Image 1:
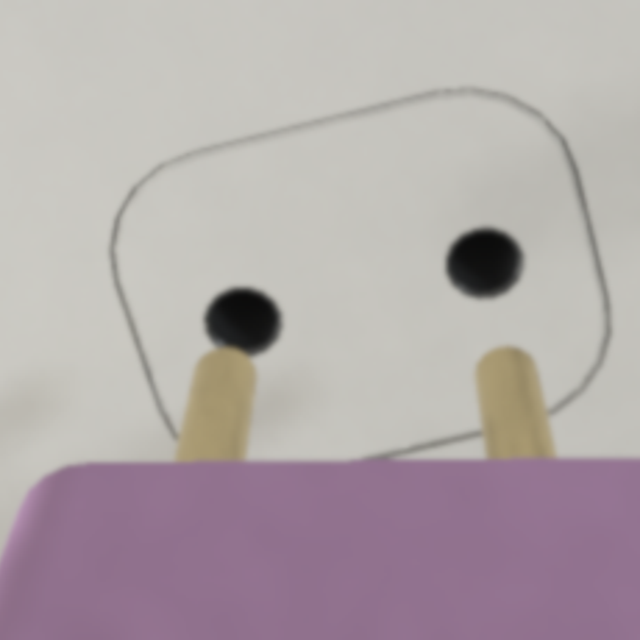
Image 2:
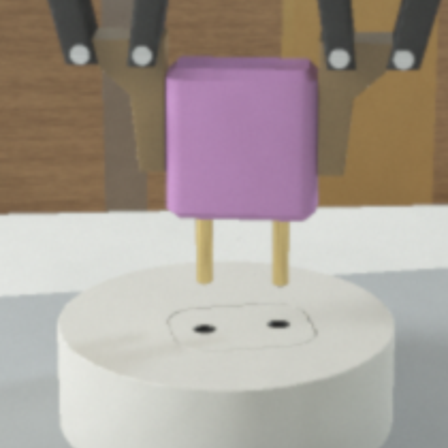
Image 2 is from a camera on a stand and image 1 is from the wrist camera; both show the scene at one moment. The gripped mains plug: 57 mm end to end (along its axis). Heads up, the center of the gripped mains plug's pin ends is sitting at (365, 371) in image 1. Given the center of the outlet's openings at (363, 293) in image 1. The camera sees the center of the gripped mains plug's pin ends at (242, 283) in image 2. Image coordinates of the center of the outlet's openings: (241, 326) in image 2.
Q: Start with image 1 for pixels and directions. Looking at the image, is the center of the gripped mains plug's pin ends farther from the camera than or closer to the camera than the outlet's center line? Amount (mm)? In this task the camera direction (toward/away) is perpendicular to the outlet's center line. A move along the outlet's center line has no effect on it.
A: closer, 0.4 mm
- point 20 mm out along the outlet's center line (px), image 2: (241, 252)
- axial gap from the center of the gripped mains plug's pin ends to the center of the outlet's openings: 11.6 mm
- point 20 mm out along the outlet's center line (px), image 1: (363, 449)
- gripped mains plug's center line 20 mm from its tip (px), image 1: (366, 571)
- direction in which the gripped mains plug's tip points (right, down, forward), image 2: [0.02, 0.94, 0.34]
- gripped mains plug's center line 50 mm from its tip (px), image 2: (242, 91)
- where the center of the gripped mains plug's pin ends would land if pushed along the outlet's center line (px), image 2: (242, 326)
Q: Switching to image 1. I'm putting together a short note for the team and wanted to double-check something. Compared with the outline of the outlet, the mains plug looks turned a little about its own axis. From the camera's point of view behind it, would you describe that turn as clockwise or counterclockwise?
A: Clockwise
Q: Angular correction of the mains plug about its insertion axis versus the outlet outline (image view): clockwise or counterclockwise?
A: counterclockwise
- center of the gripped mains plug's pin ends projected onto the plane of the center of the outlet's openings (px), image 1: (365, 288)
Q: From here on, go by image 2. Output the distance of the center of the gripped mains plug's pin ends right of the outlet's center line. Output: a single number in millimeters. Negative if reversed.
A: 0.2
